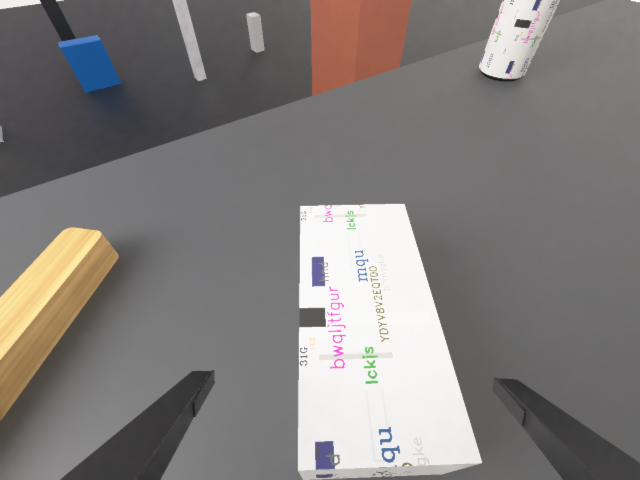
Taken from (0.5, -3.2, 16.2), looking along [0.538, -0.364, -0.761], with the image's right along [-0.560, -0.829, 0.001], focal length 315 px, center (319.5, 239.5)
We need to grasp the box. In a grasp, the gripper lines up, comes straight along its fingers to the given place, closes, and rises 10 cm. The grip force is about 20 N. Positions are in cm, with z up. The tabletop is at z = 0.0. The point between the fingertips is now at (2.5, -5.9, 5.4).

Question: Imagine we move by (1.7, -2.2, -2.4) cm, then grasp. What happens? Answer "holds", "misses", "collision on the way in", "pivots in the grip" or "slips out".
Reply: holds
